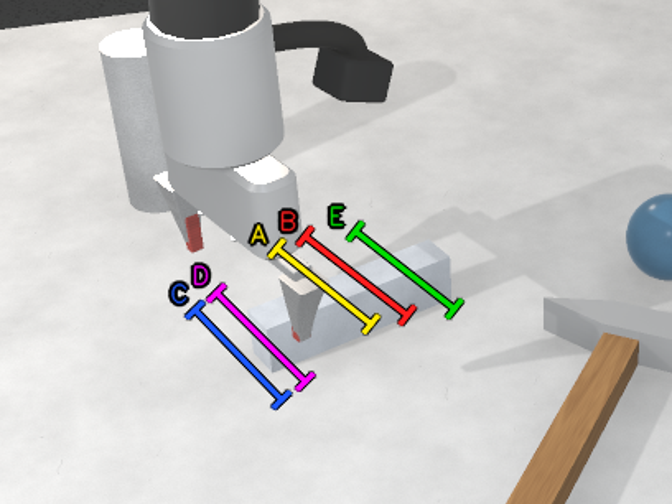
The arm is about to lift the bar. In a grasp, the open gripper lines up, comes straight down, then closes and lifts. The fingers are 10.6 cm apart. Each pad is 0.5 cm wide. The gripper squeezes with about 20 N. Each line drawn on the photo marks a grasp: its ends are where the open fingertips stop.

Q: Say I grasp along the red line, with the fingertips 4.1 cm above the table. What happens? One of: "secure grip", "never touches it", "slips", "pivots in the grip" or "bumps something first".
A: never touches it
